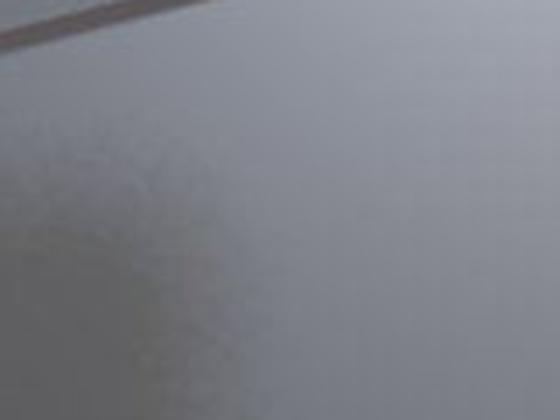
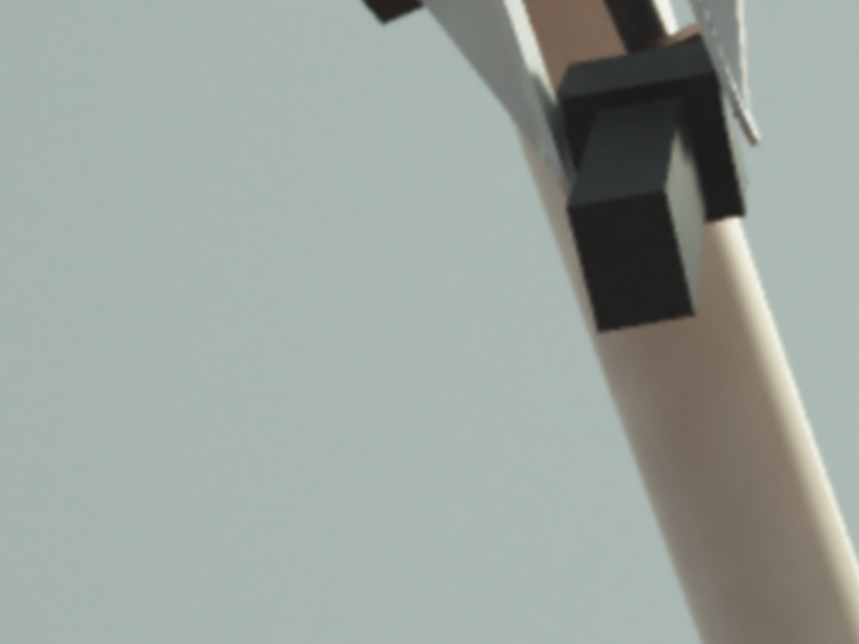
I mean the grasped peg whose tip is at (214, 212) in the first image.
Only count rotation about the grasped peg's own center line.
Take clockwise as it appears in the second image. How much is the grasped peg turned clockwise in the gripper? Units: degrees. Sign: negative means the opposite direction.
13.1

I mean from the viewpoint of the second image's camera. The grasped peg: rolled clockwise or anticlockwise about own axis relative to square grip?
Clockwise

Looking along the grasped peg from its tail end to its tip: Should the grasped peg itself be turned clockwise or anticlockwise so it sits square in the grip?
Clockwise

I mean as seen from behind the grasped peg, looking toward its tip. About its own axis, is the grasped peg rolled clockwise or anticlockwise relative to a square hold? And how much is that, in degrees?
13.1 degrees anticlockwise
